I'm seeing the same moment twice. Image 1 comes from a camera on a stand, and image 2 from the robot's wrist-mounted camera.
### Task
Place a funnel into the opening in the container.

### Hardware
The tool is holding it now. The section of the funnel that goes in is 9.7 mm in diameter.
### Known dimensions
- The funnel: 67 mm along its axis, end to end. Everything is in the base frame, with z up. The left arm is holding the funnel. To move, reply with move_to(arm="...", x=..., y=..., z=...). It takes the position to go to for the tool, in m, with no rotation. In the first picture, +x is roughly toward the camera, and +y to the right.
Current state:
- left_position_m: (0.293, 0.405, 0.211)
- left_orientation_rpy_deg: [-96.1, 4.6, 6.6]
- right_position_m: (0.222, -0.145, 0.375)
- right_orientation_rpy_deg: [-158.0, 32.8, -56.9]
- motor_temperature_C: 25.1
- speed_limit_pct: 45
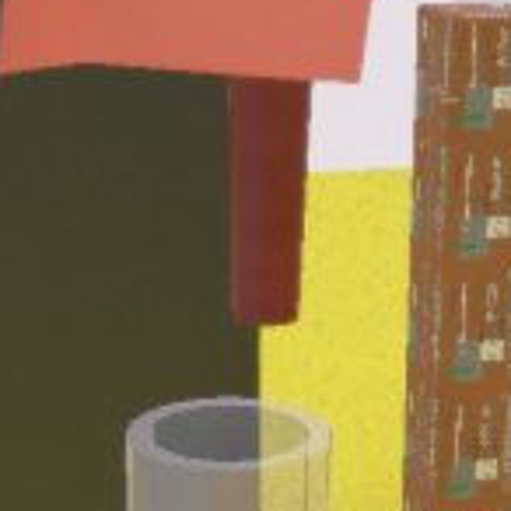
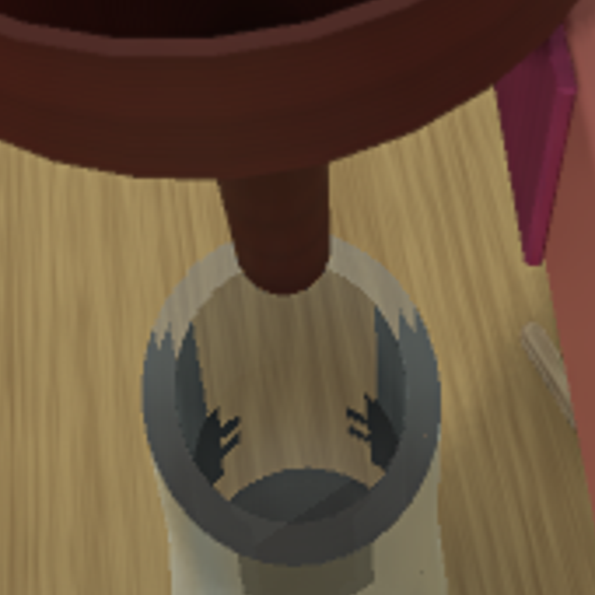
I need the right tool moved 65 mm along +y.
move_to(arm="right", x=0.222, y=-0.080, z=0.375)
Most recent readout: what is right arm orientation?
[-158.0, 32.8, -56.9]
